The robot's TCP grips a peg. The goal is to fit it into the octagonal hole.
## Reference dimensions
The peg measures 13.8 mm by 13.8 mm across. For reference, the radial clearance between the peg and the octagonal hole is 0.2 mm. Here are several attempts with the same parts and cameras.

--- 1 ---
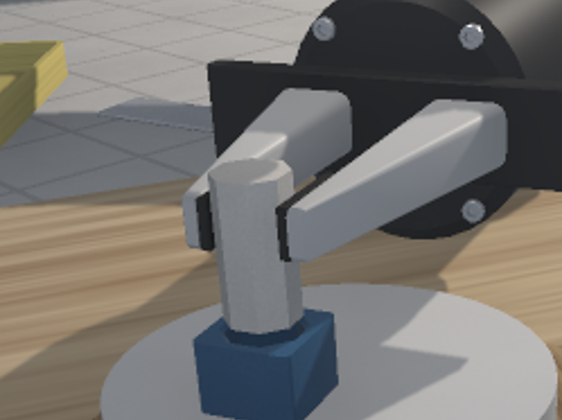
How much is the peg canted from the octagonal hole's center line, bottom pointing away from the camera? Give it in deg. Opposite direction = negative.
0.0
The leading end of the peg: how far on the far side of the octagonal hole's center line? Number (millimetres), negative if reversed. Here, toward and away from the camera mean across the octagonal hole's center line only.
0.0
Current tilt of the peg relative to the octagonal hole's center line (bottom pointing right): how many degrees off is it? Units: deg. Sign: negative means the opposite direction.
0.0
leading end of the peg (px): [263, 316]
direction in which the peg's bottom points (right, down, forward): [0.04, 0.88, 0.46]
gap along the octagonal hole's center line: 2.2 mm

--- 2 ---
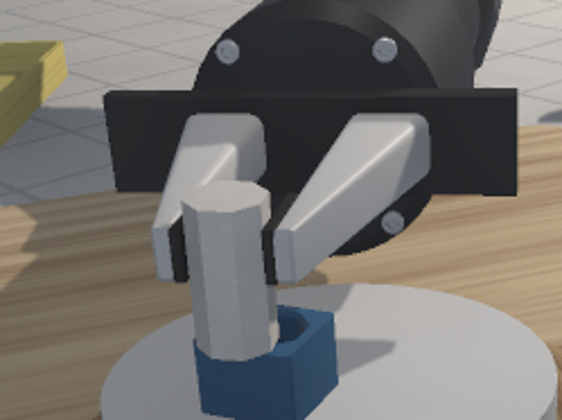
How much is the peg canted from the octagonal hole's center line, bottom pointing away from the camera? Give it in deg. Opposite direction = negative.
2.8
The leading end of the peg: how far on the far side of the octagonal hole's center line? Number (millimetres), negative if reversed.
-6.8
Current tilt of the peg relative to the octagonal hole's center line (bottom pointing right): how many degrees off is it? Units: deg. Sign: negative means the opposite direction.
-0.9
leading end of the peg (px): [238, 341]
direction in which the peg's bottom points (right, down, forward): [0.02, 0.86, 0.50]
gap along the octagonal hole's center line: 0.8 mm

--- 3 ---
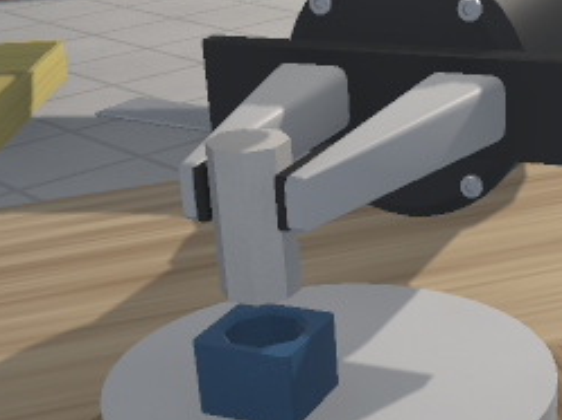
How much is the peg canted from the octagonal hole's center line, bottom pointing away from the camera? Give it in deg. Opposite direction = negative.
-0.2
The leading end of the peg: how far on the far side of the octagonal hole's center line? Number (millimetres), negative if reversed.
-0.2
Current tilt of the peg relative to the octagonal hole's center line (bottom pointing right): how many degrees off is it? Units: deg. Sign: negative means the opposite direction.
-0.1
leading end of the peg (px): [261, 289]
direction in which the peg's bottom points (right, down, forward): [0.04, 0.89, 0.46]
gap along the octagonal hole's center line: 7.7 mm
